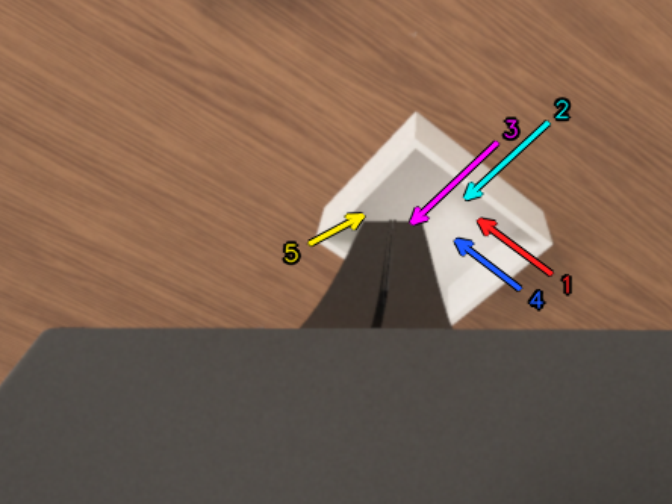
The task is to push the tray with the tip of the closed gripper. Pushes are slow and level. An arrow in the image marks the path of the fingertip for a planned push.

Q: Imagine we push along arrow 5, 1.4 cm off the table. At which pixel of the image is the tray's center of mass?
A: (433, 220)

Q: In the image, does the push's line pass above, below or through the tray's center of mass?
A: Above it

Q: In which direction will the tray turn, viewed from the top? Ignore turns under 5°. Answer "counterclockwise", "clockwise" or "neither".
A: clockwise
